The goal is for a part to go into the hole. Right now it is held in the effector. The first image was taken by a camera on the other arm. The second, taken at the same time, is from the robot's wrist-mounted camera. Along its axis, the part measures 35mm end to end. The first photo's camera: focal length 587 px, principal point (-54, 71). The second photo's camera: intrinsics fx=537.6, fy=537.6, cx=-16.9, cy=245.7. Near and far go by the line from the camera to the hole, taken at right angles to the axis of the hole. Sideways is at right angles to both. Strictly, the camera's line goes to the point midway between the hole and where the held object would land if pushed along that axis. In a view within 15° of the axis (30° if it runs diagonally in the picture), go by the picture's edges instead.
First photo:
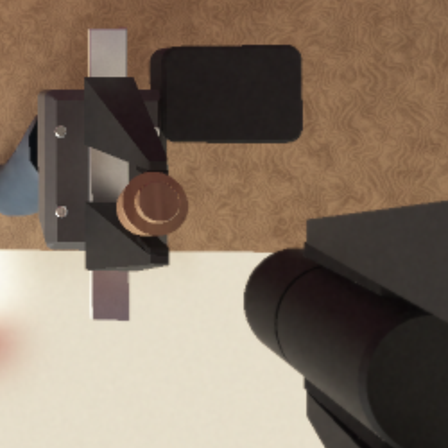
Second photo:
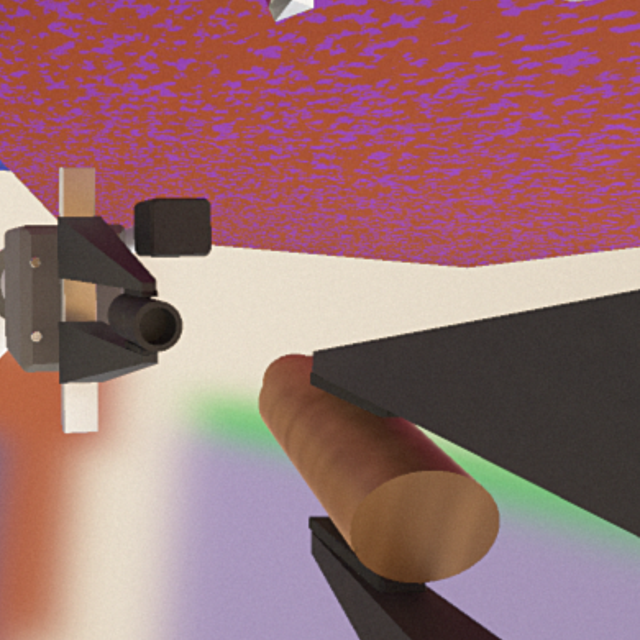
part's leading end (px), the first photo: (158, 201)
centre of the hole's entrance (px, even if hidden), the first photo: (297, 302)
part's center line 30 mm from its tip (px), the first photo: (144, 208)
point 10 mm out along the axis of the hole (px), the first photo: (260, 279)
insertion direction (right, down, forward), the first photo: [0.00, -0.03, -1.00]
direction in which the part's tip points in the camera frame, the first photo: [-0.20, -0.28, -0.94]
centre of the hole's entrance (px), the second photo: (158, 326)
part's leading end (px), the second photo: (292, 378)
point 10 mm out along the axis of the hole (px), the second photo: (173, 332)
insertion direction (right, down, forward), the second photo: [-0.10, -0.03, 0.99]
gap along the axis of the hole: 65.4 mm
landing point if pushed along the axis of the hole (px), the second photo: (146, 319)
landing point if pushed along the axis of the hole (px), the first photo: (322, 287)
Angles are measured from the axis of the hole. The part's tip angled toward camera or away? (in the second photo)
away
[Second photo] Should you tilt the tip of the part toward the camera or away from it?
toward
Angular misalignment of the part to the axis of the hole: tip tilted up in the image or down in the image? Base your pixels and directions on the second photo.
up
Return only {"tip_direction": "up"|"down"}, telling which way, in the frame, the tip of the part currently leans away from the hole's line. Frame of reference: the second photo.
{"tip_direction": "up"}
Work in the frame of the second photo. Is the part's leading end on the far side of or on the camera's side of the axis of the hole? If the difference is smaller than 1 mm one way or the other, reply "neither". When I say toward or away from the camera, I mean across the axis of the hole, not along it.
camera's side
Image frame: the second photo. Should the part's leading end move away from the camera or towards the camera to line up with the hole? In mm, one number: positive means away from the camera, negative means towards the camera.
4.2
